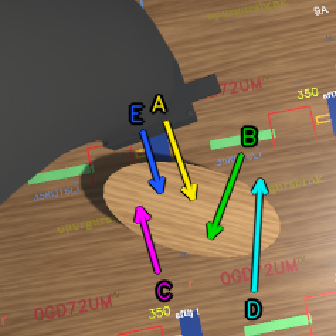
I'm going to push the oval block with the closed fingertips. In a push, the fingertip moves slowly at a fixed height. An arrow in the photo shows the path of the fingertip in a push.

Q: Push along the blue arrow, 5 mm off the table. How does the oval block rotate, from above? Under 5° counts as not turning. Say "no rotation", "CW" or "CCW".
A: CCW

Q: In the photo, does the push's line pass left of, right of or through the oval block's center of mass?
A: Left of it

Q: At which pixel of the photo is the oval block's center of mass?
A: (194, 207)

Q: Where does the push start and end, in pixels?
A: From (143, 132) to (160, 191)
